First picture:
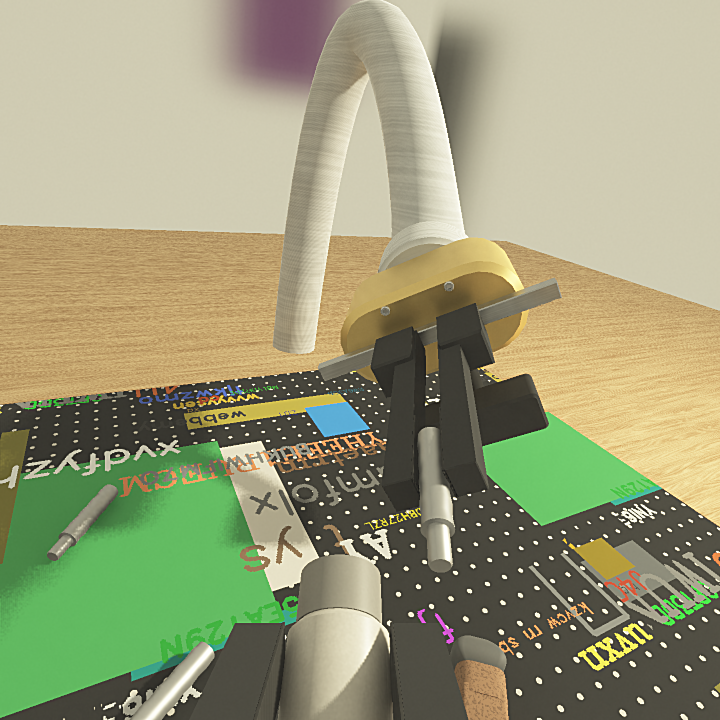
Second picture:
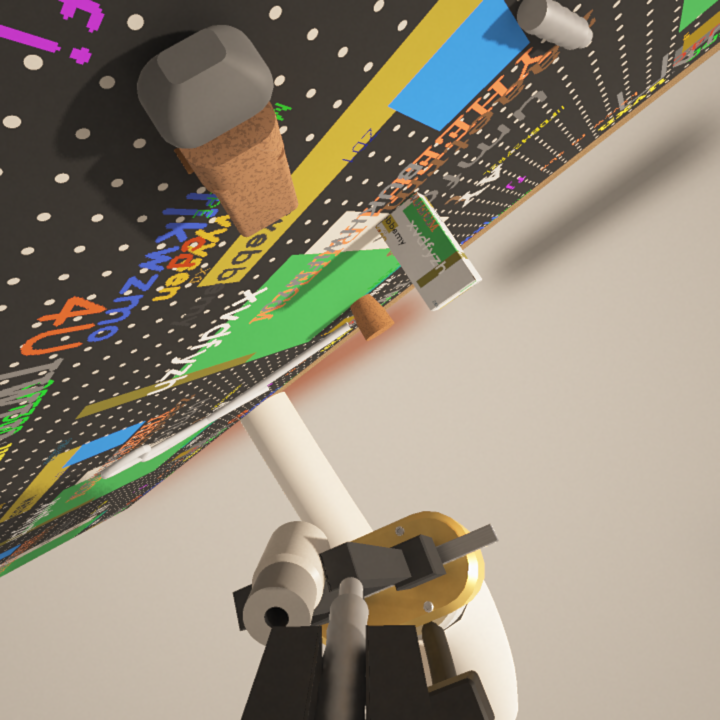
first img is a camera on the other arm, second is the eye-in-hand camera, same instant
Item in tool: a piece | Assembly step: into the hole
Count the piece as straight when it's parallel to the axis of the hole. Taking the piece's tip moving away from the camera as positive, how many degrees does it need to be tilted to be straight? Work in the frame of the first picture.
4°
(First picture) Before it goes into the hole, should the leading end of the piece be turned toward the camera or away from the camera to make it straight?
away
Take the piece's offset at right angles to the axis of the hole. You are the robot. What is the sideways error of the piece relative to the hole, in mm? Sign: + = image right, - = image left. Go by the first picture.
+25 mm
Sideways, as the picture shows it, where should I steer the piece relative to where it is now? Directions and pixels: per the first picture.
Further left
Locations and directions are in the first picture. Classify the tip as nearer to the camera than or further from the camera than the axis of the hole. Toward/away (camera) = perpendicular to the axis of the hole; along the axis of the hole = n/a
Further
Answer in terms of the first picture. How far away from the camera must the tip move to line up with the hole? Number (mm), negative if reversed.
-4
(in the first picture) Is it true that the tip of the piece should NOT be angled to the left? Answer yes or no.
yes
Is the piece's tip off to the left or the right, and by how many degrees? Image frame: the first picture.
The left, 4°
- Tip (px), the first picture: (440, 566)
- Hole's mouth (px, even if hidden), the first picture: (340, 576)
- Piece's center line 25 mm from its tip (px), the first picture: (434, 491)
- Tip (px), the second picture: (351, 587)
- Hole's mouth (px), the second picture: (276, 618)
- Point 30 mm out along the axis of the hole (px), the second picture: (245, 711)
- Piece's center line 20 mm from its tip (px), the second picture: (347, 634)
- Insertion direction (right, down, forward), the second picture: [0.06, -0.15, 0.99]
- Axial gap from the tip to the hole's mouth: 4 mm
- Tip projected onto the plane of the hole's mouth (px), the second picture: (352, 578)
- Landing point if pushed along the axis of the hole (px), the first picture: (442, 581)
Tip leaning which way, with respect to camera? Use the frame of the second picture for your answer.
Away from the camera.
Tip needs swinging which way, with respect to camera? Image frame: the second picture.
Toward the camera.
